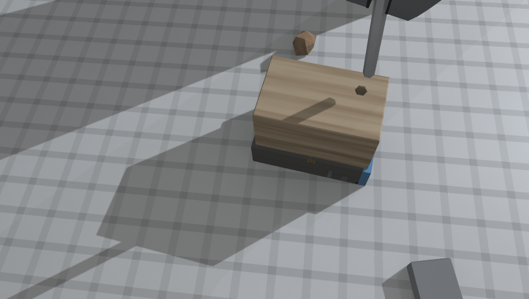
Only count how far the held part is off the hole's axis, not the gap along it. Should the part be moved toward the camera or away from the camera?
toward the camera

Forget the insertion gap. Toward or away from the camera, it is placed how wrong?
Too far away from the camera

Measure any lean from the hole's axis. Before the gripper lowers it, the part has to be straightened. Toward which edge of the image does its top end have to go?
Right

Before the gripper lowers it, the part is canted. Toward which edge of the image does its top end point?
Left

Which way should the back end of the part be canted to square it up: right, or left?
It should be canted right.

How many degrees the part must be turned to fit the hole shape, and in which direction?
10° counterclockwise

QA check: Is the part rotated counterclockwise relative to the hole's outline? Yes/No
No

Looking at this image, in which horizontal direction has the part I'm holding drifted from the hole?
To the right.

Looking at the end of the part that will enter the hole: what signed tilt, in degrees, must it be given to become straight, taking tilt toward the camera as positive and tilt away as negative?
4°
